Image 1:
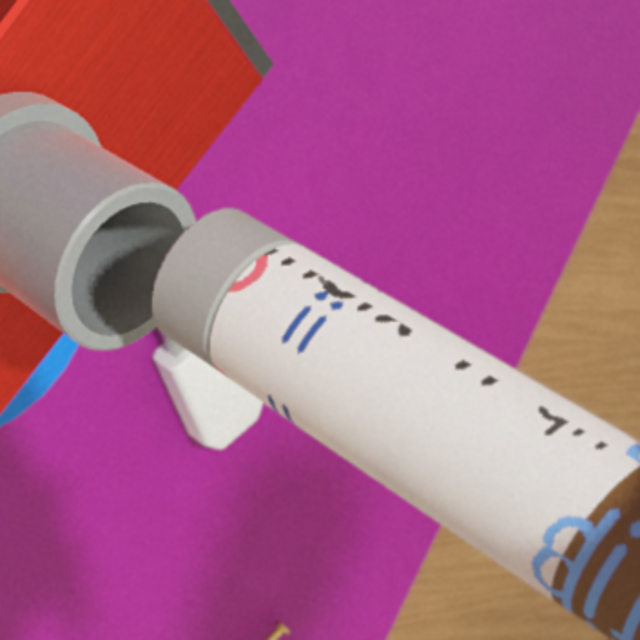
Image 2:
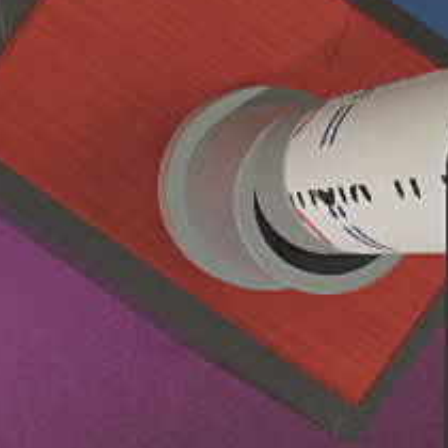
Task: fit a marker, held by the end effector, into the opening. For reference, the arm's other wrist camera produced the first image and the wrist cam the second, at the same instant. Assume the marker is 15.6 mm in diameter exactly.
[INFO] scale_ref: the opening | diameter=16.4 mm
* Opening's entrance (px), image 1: (129, 270)
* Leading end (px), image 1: (199, 271)
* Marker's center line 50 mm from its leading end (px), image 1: (569, 505)
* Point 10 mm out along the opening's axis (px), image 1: (182, 305)
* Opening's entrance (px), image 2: (329, 199)
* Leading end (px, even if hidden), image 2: (325, 177)
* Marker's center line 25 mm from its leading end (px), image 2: (430, 164)
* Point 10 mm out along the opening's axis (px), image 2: (361, 205)
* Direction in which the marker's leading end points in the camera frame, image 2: [-0.05, 0.04, 1.00]
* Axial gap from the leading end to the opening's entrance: 8.4 mm
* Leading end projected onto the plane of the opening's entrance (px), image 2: (300, 174)
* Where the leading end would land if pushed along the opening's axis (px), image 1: (154, 243)
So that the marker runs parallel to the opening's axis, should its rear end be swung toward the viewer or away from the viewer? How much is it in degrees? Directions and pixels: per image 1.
Toward, 6°
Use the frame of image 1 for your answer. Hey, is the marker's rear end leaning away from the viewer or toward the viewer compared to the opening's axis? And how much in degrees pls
Away, 6°
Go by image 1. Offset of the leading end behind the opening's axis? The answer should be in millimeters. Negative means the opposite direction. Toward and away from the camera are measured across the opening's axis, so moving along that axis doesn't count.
+1.1
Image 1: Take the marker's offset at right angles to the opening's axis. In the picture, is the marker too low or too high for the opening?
It's too high in the picture.
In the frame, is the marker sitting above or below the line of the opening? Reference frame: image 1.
Above
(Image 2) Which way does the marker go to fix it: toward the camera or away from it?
Away from the camera, 3.6 mm.
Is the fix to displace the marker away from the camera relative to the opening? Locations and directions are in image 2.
Yes
